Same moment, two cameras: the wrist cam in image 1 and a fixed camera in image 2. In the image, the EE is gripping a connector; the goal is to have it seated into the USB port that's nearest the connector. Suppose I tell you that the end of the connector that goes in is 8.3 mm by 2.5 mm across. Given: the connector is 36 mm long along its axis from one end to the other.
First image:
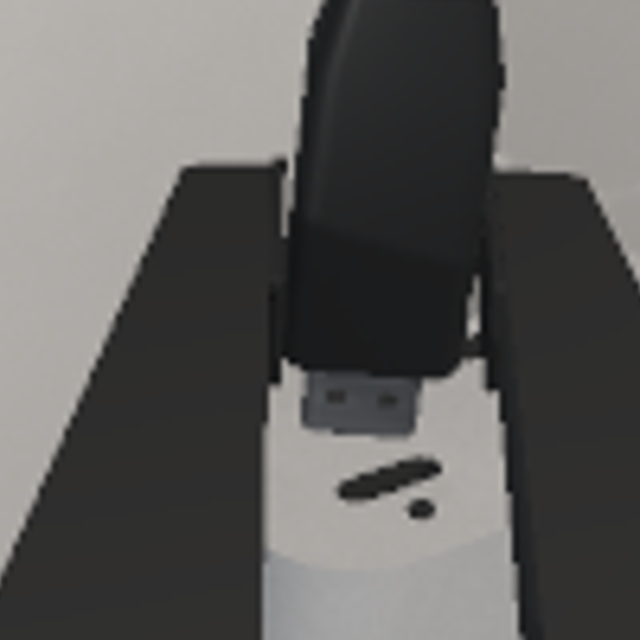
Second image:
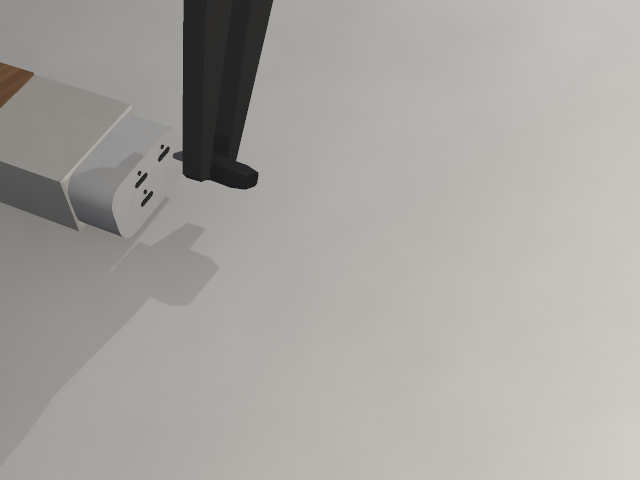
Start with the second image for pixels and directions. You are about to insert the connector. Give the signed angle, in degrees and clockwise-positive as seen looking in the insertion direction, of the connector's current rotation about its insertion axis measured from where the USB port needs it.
+32.2°
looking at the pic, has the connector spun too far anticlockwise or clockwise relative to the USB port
clockwise
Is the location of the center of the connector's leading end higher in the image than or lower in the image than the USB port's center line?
higher
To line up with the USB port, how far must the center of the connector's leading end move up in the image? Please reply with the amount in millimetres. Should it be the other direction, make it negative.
-1.7
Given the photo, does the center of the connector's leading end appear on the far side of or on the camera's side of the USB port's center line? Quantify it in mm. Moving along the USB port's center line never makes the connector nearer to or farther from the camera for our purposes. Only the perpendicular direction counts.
far side, 2.2 mm
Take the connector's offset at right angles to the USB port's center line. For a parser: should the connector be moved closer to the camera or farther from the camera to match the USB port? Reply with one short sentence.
It should be moved closer to the camera.
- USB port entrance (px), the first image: [388, 479]
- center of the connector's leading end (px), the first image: [357, 427]
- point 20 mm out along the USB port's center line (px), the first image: [411, 248]
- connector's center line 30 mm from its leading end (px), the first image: [406, 57]
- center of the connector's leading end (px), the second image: [178, 154]
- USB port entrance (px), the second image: [163, 154]
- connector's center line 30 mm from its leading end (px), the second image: [238, 176]
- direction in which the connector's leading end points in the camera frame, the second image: [-0.86, -0.32, 0.40]
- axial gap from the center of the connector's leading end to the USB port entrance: 5.2 mm
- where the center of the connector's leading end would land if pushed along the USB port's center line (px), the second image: [167, 150]
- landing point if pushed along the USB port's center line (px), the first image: [352, 485]
